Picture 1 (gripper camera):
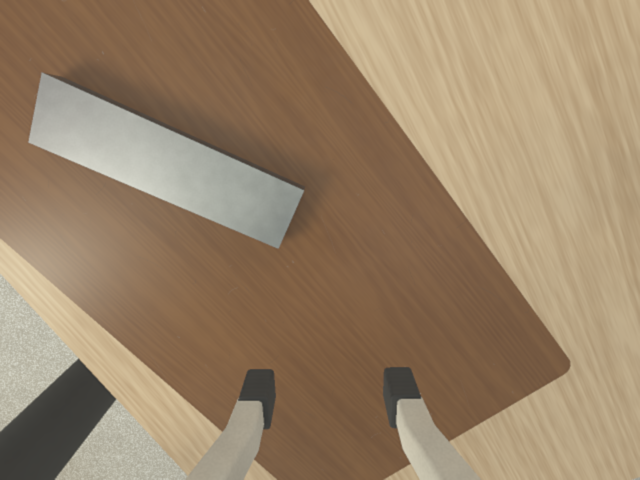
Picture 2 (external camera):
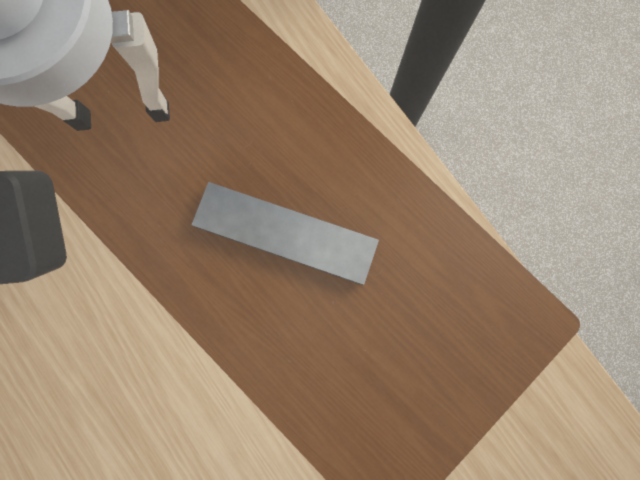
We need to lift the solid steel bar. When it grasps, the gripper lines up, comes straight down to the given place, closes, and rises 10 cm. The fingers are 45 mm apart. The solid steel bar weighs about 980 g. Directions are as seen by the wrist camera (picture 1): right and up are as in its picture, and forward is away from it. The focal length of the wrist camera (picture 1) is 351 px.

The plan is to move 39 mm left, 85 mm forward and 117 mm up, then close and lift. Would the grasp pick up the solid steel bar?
No
